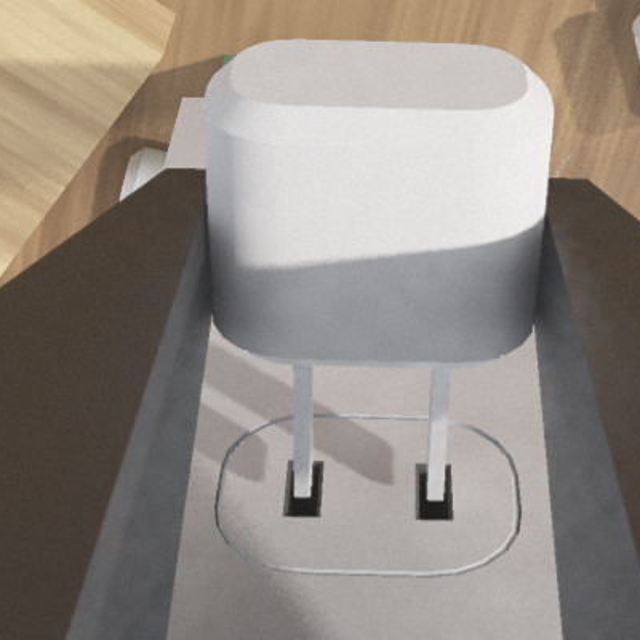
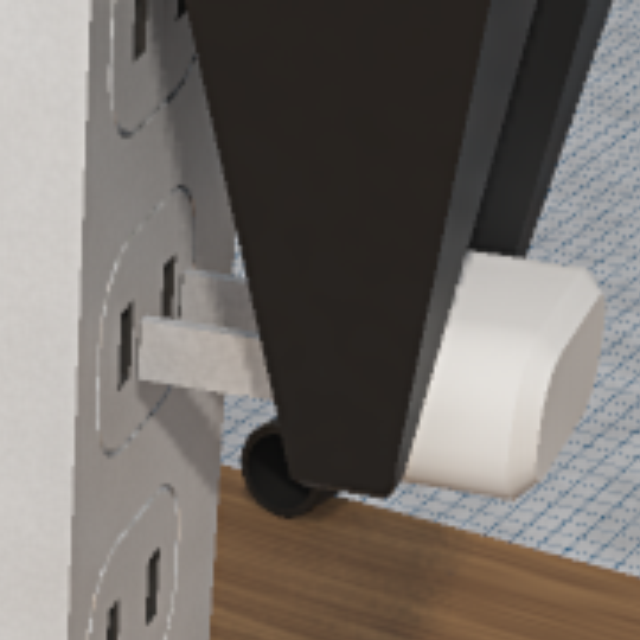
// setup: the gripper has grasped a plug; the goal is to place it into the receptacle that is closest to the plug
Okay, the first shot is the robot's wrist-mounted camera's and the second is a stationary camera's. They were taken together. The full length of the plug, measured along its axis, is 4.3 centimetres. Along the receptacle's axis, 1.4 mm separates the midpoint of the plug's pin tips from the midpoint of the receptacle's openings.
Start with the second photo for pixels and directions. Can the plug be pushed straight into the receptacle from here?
Yes. It's lined up and straight, so push it straight in.
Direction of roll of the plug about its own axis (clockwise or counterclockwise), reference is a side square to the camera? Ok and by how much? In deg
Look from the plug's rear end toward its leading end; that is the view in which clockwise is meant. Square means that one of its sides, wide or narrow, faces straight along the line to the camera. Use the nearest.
counterclockwise, 25°
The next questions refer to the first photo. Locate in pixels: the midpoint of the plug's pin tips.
(369, 479)
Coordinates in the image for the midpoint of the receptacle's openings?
(368, 489)
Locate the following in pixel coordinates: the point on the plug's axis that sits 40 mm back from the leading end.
(378, 109)
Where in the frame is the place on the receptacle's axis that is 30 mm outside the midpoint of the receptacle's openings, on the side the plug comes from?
(375, 226)
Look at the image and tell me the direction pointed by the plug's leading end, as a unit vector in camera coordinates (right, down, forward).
[-0.03, 0.85, 0.53]
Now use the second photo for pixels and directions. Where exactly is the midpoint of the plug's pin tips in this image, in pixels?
(159, 322)
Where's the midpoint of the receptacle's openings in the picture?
(147, 321)
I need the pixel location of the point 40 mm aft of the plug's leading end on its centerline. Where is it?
(538, 381)
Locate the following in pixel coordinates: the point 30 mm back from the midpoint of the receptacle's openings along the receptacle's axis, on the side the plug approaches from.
(427, 365)
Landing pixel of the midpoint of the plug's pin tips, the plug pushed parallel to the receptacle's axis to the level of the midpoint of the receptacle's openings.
(147, 320)
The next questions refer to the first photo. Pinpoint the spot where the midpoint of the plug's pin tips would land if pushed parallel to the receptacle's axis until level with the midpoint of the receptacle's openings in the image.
(368, 490)
